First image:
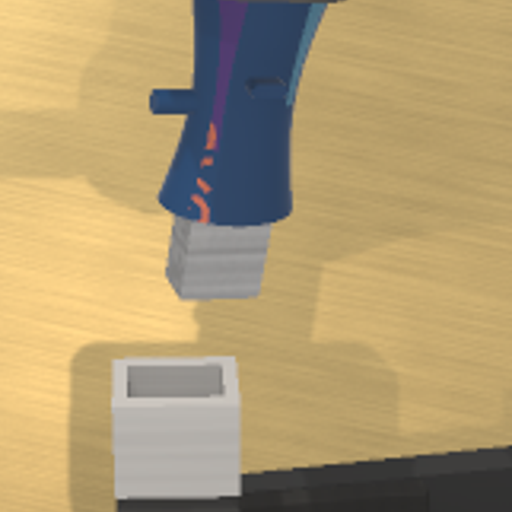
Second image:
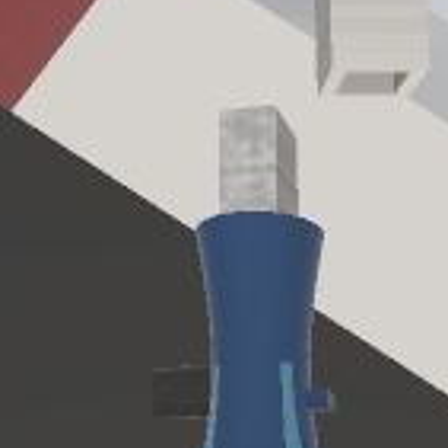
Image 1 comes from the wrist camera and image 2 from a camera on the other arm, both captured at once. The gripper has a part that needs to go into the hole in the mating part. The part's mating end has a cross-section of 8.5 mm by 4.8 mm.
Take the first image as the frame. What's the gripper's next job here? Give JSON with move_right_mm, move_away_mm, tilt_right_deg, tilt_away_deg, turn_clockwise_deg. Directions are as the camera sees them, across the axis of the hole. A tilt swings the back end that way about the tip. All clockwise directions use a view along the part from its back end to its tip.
{"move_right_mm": -3.7, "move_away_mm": -10.6, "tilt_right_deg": -8, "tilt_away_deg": -1, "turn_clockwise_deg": 17}
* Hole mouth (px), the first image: x=175, y=381
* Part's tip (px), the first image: x=211, y=288
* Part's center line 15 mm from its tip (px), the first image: x=233, y=154
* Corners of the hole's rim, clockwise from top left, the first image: x=127, y=366, x=221, y=364, x=224, y=396, x=127, y=398
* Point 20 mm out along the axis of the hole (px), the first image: x=172, y=197
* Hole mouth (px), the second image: x=371, y=83
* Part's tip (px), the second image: x=259, y=123
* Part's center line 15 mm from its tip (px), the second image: x=260, y=294
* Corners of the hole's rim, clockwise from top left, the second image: x=346, y=72, x=410, y=71, x=394, y=94, x=334, y=94
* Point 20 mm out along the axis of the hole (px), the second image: x=379, y=308
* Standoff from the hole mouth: 4.3 mm
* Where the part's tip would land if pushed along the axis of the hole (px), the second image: x=258, y=74
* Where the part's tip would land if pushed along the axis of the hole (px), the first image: x=211, y=324
